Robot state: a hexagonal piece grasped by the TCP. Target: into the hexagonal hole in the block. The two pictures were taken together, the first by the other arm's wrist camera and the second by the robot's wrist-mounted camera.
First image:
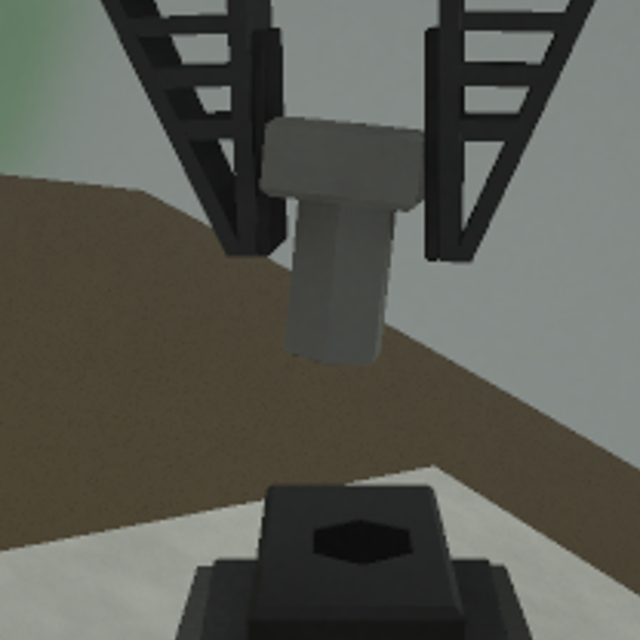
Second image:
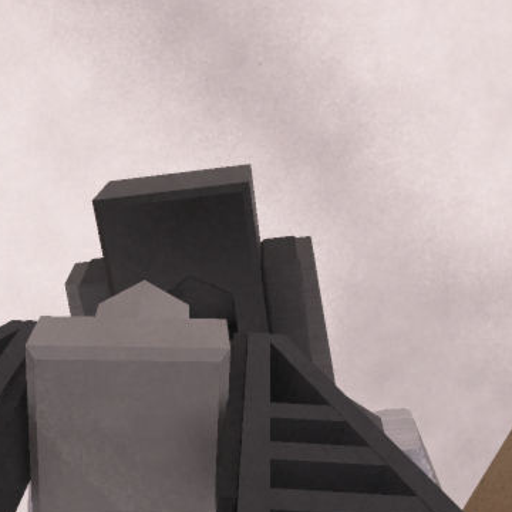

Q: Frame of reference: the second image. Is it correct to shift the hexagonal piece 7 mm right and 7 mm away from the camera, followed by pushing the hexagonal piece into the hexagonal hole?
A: No. Swing the hexagonal piece's tail end 5° left and 3° away from the camera, pivoting on its leading end. Turn it 10° counterclockwise, as seen from its tail end. Then make that move, and guide it straight in.
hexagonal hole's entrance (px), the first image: [361, 540]
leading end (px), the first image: [332, 353]
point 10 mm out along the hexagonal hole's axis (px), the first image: [362, 470]
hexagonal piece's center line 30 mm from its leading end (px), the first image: [355, 131]
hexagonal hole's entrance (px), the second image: [196, 319]
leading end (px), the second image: [144, 327]
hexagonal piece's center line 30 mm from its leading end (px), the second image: [128, 437]
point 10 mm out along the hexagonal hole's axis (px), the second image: [190, 343]
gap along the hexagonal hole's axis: 24 mm
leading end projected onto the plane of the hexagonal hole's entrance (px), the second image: [165, 271]
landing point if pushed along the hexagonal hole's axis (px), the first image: [332, 514]

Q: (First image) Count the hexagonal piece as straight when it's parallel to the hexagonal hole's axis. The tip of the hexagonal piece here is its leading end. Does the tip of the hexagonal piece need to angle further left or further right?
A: Further right
